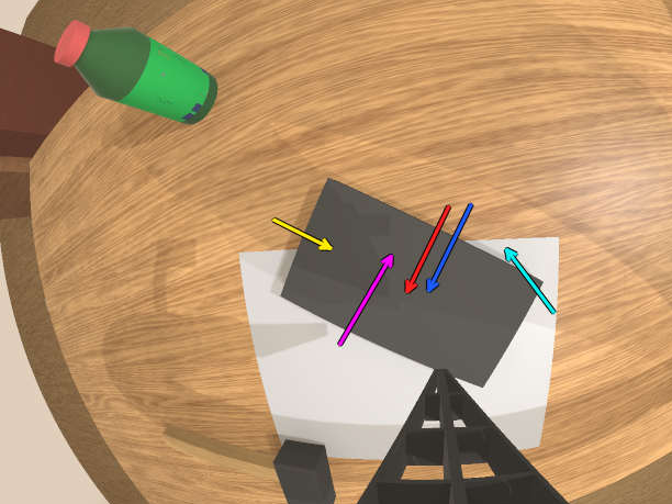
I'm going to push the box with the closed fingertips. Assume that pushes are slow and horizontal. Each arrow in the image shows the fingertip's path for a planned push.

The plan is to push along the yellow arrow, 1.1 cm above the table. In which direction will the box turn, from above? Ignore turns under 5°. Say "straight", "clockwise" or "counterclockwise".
straight
